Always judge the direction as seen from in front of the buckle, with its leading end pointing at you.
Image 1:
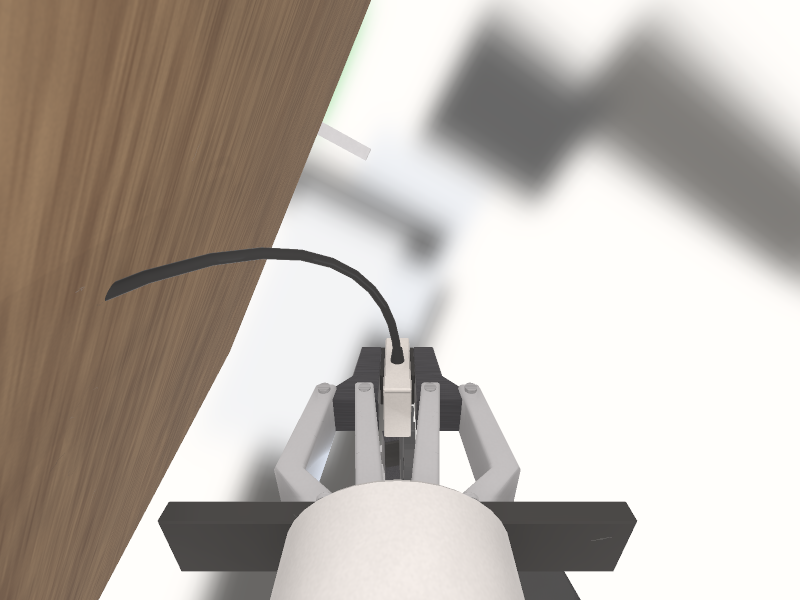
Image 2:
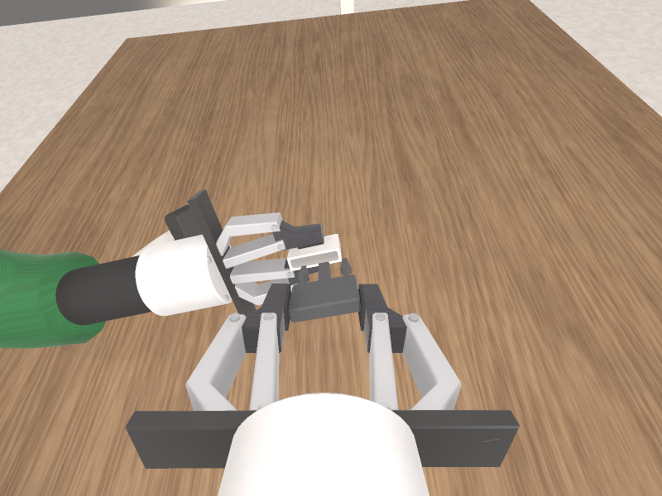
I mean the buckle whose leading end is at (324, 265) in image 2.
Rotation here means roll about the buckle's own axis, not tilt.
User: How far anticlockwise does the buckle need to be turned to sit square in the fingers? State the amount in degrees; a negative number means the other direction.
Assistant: 12

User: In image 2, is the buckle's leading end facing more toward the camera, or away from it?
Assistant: Away

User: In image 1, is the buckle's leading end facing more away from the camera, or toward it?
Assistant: Toward

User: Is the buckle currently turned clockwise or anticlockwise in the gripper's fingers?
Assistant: Clockwise
